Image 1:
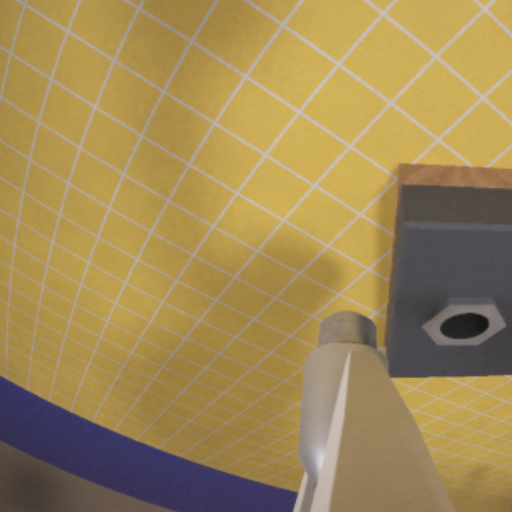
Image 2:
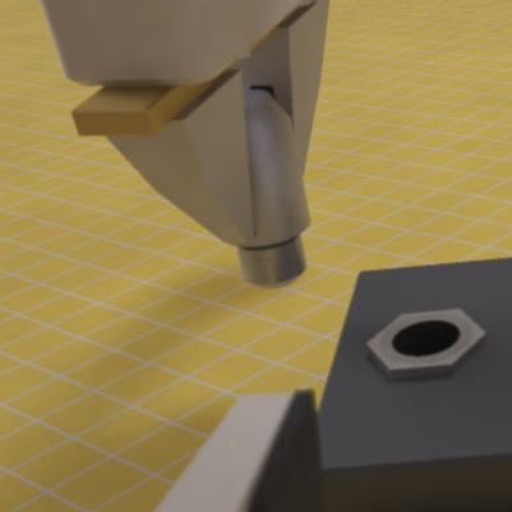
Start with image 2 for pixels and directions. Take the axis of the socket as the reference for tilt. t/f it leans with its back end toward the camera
false

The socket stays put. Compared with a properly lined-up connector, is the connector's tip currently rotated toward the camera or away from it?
The tip is rotated 3° toward the camera.

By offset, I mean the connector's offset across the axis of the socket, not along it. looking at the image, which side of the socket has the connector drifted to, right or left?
left

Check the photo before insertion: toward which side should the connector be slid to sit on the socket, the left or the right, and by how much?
The right, 32.3 mm

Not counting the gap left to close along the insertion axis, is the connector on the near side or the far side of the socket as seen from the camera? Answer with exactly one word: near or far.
far

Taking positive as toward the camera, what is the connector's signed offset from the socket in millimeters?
-26.9 mm
